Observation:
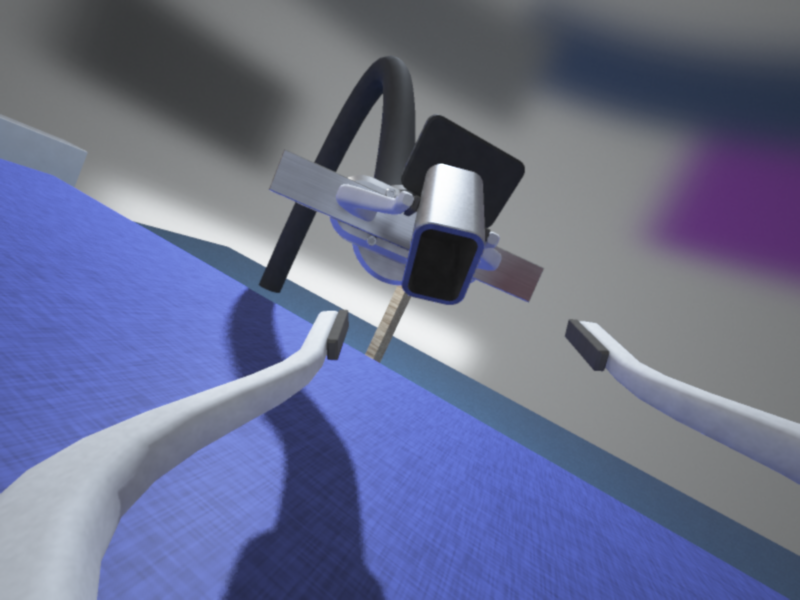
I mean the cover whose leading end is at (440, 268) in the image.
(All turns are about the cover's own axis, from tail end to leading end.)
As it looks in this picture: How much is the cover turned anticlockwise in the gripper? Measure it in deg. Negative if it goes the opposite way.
12

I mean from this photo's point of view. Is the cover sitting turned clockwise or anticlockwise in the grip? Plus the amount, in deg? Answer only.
Anticlockwise, 12°

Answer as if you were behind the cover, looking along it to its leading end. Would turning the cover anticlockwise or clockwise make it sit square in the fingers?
Anticlockwise
